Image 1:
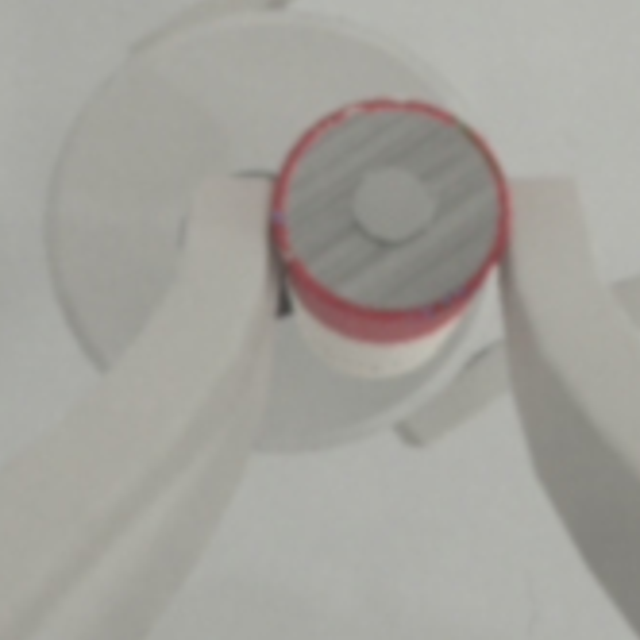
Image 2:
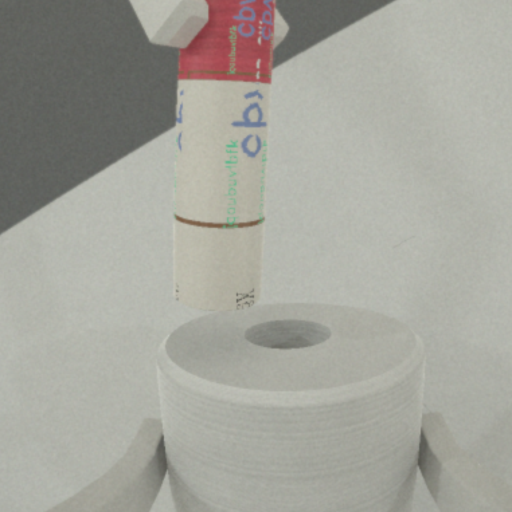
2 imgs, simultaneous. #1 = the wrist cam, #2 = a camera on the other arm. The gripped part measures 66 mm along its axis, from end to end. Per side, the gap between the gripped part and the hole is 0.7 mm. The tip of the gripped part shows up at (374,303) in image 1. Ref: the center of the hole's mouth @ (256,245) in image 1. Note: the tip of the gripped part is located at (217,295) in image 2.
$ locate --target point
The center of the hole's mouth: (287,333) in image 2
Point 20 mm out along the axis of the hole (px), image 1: (242,238)
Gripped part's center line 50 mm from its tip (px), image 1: (386,237)
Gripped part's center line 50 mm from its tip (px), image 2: (226,51)
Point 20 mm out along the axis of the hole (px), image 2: (285,247)
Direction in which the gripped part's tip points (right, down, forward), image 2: [-0.05, 1.00, 0.08]
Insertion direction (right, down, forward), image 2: [0.02, 1.00, -0.01]
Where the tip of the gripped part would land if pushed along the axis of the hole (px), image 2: (219,345)
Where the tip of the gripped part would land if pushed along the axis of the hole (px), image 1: (375,303)
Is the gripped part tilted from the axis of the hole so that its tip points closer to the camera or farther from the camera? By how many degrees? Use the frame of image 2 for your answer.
Farther, 5.4°
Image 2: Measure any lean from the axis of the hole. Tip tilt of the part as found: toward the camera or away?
As found, the tip is tilted 5.4° away from the camera.
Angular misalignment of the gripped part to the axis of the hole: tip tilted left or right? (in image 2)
Left
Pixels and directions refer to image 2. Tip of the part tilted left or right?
Left
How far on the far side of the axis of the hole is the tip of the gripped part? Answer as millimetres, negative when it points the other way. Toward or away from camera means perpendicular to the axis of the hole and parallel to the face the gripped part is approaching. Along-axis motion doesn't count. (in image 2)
-6.5
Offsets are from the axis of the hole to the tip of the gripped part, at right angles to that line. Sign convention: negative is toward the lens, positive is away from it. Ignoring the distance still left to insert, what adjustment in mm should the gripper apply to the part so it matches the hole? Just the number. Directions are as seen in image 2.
6.5
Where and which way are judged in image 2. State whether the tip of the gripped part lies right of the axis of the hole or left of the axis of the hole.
Left
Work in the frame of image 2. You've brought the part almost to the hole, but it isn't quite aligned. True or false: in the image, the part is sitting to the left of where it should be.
True
